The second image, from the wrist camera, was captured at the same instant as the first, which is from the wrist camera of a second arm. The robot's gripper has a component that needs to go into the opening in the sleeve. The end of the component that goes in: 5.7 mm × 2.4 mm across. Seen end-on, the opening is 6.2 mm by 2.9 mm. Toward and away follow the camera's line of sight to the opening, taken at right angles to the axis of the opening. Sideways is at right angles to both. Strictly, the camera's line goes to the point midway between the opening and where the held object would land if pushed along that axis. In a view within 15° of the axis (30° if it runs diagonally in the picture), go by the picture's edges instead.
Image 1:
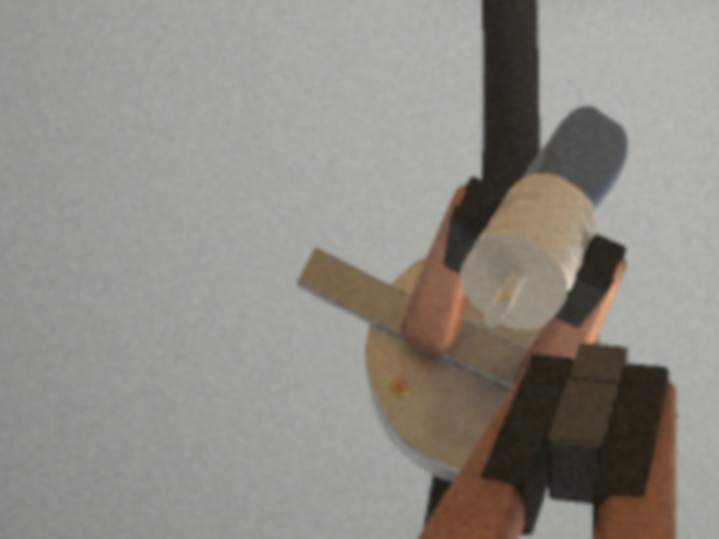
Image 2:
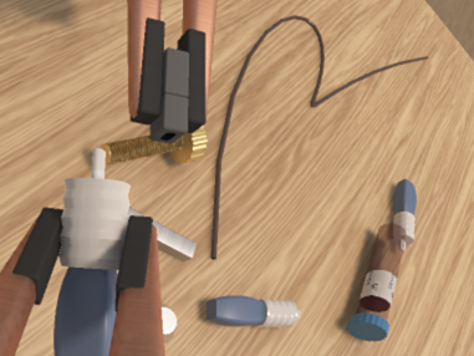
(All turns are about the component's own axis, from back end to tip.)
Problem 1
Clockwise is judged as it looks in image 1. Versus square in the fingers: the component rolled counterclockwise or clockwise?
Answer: Clockwise
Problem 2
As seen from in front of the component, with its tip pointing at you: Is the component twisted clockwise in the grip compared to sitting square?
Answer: Yes
